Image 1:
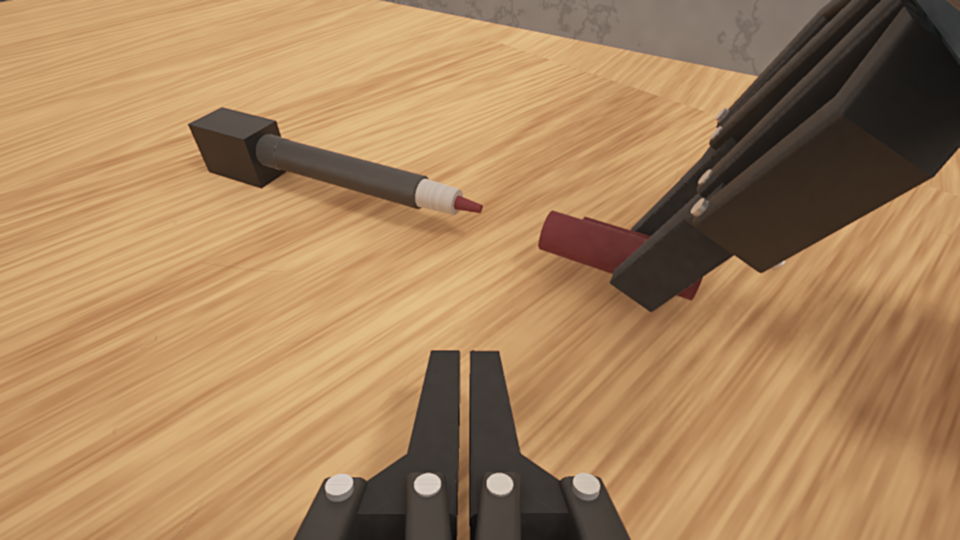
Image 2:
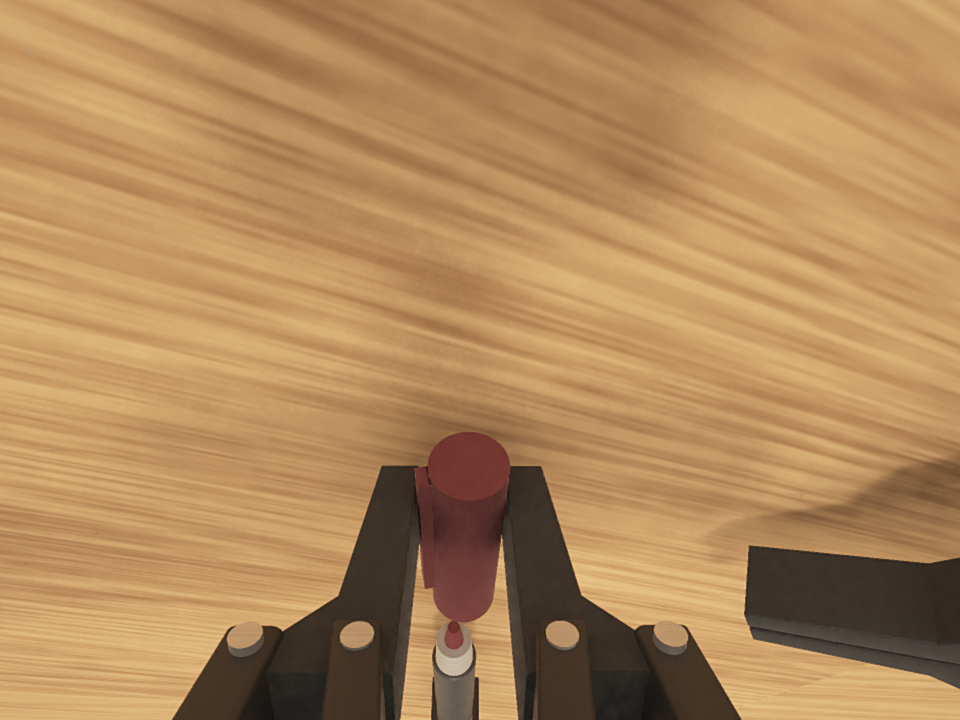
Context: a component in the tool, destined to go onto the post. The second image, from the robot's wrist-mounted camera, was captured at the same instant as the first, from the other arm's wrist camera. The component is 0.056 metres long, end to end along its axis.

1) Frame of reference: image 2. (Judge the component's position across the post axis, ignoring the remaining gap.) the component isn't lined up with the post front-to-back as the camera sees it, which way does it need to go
back, away from the camera

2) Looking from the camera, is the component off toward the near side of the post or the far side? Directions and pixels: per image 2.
Near side

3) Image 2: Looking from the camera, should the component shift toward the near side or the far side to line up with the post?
Far side

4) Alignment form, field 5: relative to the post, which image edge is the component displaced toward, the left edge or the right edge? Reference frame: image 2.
Right edge

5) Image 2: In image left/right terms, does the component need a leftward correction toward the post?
Yes

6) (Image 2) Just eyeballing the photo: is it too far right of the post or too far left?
It's too far right.

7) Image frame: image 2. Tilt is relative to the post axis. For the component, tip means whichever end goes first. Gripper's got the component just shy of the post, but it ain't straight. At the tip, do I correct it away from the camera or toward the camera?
Away

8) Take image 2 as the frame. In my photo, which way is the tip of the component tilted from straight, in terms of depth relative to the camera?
Toward the camera
